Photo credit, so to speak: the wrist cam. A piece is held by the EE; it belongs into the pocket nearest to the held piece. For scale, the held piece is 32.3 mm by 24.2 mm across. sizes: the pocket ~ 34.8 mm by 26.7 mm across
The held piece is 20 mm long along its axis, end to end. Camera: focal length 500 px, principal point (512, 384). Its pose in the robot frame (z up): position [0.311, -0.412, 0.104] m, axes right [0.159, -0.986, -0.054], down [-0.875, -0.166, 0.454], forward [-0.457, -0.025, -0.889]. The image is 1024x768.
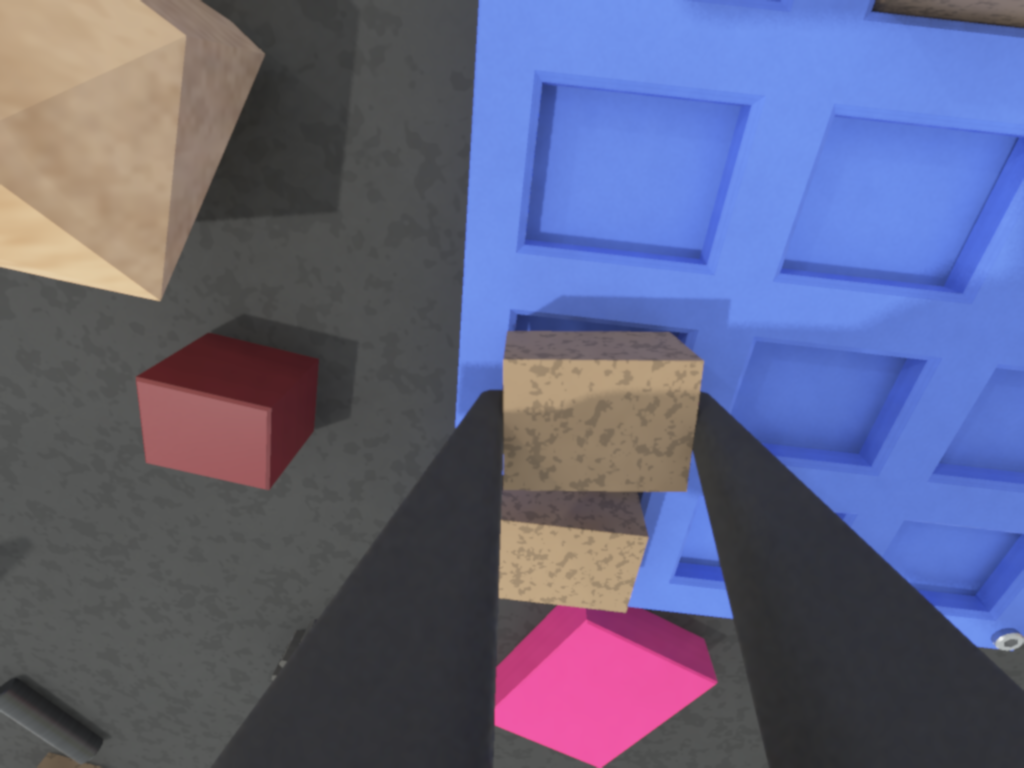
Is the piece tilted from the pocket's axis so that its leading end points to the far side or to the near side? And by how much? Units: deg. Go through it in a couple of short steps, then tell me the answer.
If it were straight, the piece would be seen about 28° from end-on
It's seen about 21° from end-on
Its rear end leans 28 - 21 = 7° to the near side, so its leading end points to the far side
Answer: 7° to the far side
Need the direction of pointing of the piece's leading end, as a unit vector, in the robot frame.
[-0.14, 0.01, -0.99]
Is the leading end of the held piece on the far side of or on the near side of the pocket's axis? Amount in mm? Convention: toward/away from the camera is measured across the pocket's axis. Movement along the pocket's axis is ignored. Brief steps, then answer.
Leading end at (584, 388), pocket at (591, 384)
Gap along the axis ≈ 2.4 mm
Pushed straight in, it lands at (583, 383)
Its miss has a component of 2.9 px to the near side
Scale that way ≈ 4.19 px/mm
Offset = 2.9 / 4.19 = 0.7 mm
Answer: 0.7 mm to the near side
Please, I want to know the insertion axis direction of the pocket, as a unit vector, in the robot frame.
[0.00, 0.00, -1.00]
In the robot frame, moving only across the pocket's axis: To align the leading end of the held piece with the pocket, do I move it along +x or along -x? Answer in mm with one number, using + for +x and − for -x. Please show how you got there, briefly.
Move right ≈ 1.5 mm, along [0.37, -0.93, 0.00]
Move to the far side ≈ 0.7 mm, along [-0.93, -0.37, 0.00]
x: 1.5 × 0.37 + 0.7 × -0.93 = -0.1 mm
Answer: -0.1
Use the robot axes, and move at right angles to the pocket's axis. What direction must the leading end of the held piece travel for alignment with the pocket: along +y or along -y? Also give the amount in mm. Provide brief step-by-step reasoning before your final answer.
Move right ≈ 1.5 mm, along [0.37, -0.93, 0.00]
Move to the far side ≈ 0.7 mm, along [-0.93, -0.37, 0.00]
y: 1.5 × -0.93 + 0.7 × -0.37 = -1.7 mm
Answer: 1.7 mm -y
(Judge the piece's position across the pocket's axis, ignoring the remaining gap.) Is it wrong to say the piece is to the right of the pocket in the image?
Yes
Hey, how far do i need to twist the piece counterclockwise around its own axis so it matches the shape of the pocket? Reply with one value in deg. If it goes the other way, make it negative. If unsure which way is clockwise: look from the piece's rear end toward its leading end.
-6
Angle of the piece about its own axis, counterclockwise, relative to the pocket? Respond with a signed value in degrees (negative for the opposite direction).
6
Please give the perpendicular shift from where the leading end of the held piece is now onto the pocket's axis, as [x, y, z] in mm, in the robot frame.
[-0.1, -1.7, 0.0]
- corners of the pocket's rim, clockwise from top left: (516, 316), (689, 335), (658, 446), (504, 428)
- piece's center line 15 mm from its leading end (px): (594, 416)
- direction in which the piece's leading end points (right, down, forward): [0.02, -0.33, 0.95]
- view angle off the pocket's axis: 28°
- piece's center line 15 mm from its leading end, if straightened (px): (591, 426)
